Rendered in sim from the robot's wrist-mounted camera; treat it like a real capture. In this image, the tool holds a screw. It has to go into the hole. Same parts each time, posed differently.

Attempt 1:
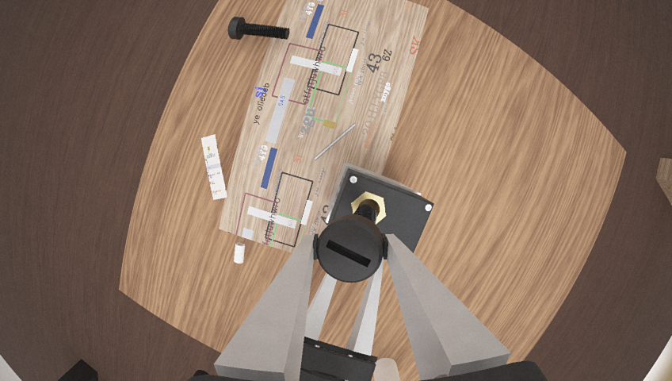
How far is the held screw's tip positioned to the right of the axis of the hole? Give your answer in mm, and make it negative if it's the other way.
-4.8
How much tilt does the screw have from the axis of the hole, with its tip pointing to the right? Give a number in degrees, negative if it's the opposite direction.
+11
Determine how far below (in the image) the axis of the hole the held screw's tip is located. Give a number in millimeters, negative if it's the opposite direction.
+0.4
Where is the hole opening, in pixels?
(368, 209)
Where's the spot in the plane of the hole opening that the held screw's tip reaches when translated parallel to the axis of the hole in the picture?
(363, 210)

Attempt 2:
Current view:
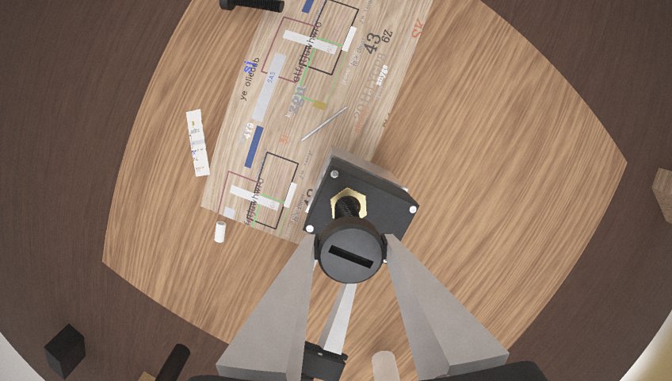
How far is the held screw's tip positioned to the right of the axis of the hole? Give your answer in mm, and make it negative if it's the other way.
-2.6
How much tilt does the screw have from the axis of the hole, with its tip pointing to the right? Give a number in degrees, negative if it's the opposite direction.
0
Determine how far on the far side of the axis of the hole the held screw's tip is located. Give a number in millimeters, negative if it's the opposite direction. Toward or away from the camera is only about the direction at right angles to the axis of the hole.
-2.3
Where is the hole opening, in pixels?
(348, 207)
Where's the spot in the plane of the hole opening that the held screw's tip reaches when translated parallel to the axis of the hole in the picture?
(345, 205)
